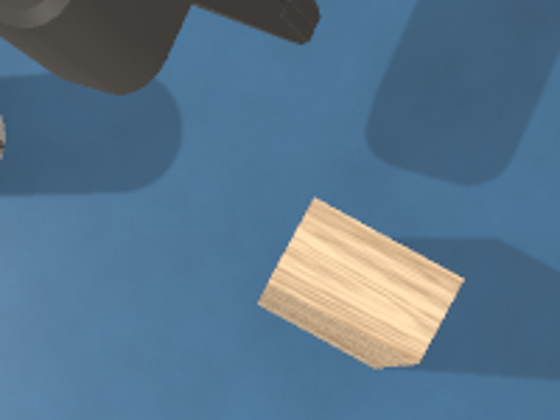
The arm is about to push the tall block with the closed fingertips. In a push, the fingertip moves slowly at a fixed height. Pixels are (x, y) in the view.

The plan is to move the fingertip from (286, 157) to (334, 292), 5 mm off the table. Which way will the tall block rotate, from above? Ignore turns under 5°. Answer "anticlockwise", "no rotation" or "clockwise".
anticlockwise
